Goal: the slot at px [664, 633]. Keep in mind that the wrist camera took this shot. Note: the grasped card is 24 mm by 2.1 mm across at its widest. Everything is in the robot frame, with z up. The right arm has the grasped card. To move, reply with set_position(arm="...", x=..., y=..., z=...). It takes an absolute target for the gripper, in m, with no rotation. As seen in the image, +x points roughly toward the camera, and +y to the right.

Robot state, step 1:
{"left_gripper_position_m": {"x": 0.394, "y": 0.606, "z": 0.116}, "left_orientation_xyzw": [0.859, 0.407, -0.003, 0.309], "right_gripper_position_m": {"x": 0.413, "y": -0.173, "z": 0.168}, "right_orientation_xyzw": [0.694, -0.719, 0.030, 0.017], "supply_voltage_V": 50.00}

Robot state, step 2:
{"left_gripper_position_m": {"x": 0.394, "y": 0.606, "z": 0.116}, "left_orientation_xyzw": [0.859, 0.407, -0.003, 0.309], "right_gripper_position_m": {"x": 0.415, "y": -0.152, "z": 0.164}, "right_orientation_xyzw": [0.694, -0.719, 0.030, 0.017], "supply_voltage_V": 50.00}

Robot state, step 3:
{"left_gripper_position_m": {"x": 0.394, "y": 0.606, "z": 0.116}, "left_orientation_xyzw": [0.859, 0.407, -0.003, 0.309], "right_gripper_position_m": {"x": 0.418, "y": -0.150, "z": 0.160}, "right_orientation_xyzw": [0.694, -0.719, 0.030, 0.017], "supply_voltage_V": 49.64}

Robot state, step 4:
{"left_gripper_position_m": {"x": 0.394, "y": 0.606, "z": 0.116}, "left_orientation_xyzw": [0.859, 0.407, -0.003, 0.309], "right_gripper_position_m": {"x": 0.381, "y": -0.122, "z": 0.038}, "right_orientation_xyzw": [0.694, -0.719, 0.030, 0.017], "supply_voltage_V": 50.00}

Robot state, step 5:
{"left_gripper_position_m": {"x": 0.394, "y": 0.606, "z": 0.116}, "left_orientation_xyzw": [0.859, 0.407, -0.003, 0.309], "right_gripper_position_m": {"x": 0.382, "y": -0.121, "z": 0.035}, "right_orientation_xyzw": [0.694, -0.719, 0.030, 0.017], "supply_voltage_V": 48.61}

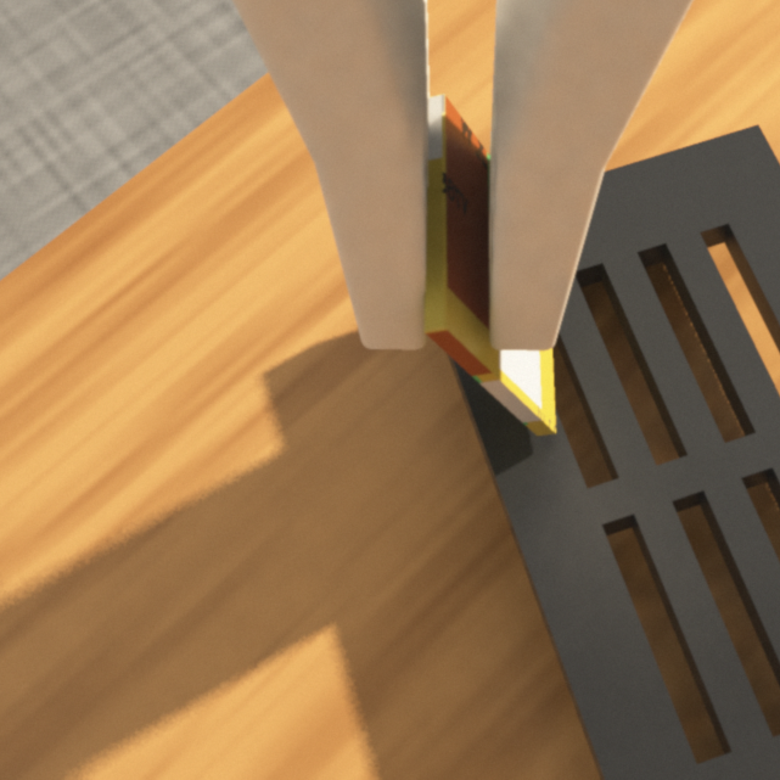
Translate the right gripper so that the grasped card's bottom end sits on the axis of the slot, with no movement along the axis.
set_position(arm="right", x=0.416, y=-0.111, z=0.035)
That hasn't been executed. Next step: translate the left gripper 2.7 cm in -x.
set_position(arm="left", x=0.367, y=0.606, z=0.116)
